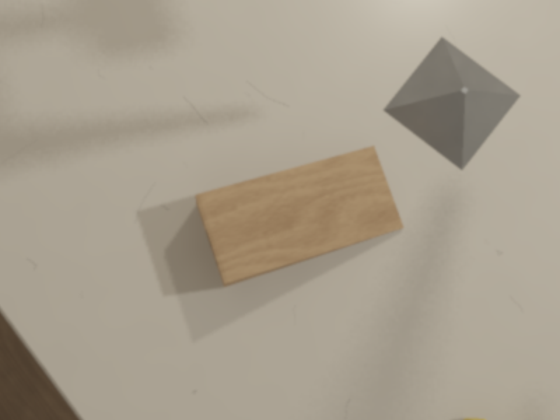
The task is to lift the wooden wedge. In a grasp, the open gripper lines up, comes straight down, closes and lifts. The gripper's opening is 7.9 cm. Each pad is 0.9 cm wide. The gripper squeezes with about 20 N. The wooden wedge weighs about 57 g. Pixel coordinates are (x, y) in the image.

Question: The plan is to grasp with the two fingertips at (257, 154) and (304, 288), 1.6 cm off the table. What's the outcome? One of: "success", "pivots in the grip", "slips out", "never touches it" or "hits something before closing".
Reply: success
